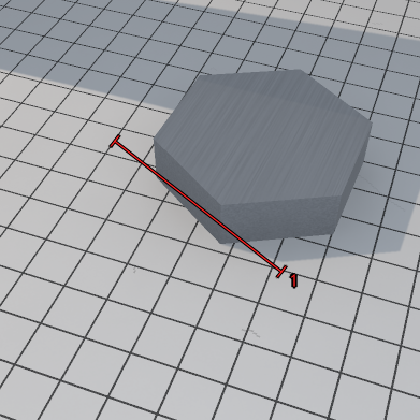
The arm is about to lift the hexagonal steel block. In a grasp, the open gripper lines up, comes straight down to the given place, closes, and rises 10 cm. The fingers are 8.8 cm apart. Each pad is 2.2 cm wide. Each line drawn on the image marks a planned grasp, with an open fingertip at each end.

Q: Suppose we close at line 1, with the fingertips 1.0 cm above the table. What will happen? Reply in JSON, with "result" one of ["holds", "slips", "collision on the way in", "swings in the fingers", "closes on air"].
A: {"result": "slips"}
